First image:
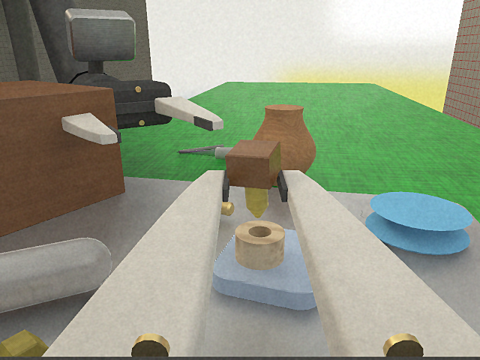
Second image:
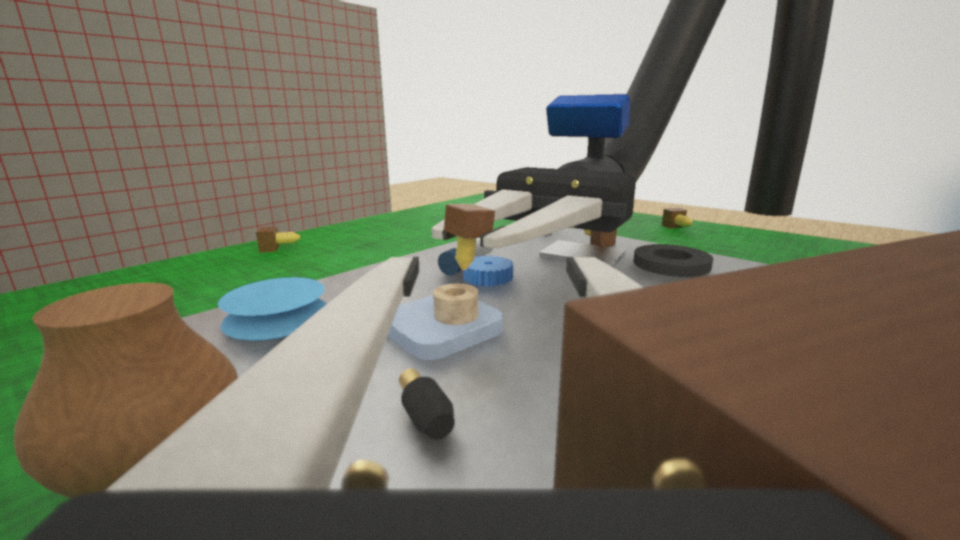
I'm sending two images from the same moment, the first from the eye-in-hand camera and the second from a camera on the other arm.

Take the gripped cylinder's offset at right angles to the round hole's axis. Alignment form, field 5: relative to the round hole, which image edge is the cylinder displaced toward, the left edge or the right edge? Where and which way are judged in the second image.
Right edge
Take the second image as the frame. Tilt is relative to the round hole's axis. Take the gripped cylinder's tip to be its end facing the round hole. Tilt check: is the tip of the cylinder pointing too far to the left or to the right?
left
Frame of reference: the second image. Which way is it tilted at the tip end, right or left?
left
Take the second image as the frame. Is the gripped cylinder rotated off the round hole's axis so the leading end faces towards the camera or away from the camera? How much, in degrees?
Towards, 3 degrees
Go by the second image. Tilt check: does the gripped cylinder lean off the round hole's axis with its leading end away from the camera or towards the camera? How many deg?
Towards, 3 degrees
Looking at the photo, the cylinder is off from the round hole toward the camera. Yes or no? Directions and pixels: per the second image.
No
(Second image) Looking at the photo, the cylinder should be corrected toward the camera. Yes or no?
Yes
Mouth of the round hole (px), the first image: (259, 231)
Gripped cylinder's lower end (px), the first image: (257, 216)
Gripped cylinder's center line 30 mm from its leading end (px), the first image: (253, 154)
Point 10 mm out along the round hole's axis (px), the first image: (260, 212)
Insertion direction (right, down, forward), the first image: [0.00, 0.94, 0.34]
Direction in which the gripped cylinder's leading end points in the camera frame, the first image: [0.07, 0.89, 0.44]
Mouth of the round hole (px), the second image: (455, 291)
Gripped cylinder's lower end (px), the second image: (463, 269)
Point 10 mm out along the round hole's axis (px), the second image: (455, 273)
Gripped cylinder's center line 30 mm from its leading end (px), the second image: (469, 213)
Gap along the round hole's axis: 10.8 mm
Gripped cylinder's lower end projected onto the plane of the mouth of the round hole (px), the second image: (464, 288)
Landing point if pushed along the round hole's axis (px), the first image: (257, 237)
